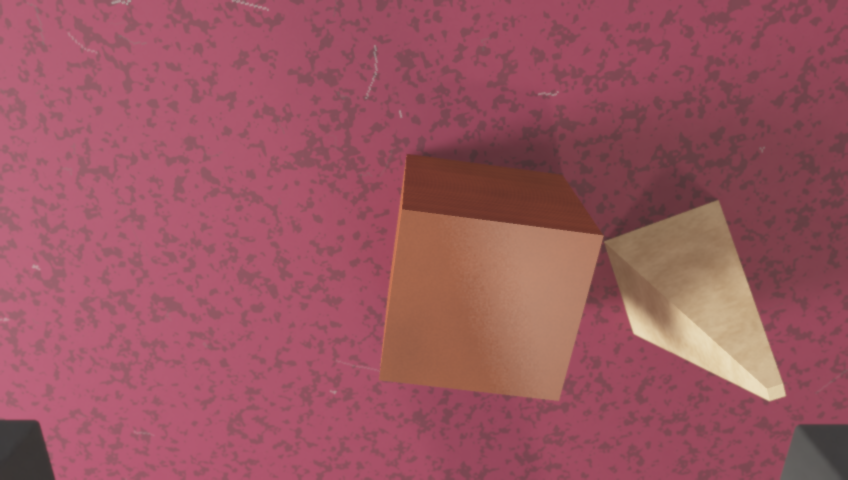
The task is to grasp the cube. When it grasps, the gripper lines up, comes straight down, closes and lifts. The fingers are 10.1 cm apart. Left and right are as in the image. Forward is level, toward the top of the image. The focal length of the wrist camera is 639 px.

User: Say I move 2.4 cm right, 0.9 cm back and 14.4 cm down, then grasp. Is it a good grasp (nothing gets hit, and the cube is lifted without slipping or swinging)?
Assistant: Yes

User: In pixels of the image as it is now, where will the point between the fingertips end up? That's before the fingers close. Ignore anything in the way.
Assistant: [490, 196]

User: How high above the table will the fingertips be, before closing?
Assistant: 3.9 cm

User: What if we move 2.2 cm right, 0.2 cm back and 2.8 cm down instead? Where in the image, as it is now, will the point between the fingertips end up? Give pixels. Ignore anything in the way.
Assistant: [539, 374]

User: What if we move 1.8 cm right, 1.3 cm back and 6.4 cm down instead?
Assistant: [495, 323]

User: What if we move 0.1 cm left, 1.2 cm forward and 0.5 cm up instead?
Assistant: [409, 432]

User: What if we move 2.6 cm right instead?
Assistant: [601, 479]
